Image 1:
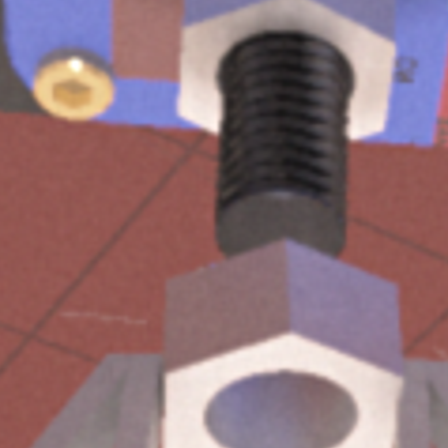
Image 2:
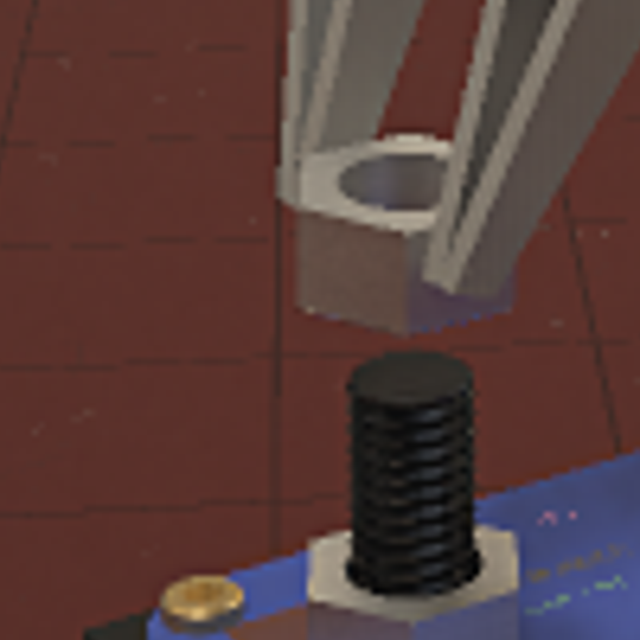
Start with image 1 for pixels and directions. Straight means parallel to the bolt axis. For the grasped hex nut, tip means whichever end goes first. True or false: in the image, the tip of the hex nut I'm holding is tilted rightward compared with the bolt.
False
